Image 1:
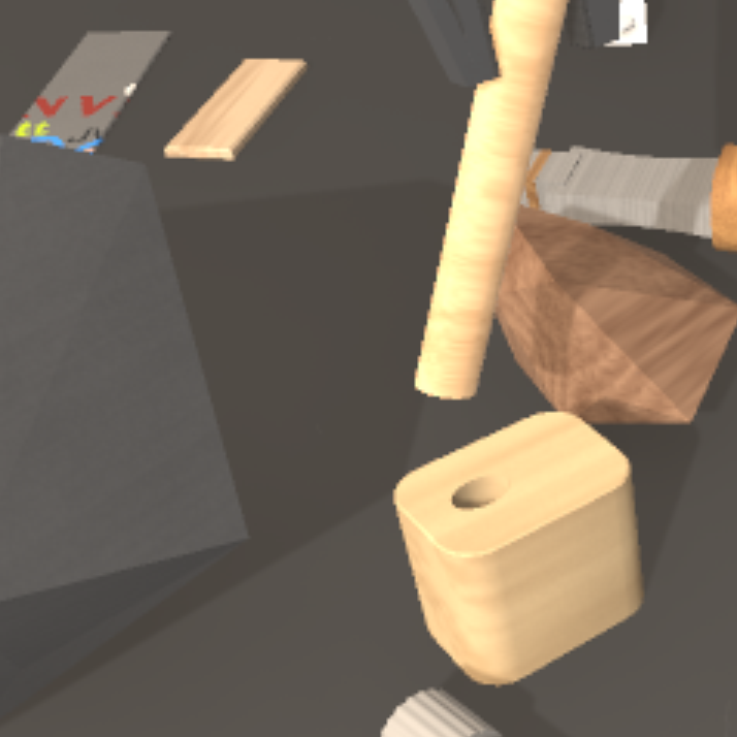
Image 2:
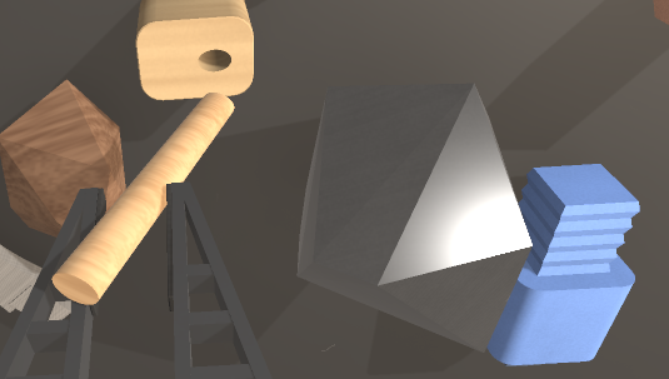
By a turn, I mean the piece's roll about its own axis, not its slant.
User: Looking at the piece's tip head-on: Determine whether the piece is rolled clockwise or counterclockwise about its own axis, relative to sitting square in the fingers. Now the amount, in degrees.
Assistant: 19° counterclockwise
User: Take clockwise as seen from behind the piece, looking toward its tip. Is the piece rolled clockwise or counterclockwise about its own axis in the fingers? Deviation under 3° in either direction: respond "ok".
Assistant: Clockwise
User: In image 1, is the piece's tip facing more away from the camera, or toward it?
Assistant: Away
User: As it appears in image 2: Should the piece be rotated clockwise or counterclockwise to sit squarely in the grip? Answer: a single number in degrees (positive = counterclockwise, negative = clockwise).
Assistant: 19
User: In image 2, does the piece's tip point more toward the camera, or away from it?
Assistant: Away
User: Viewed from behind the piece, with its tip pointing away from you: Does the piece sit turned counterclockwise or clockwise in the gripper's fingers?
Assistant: Clockwise
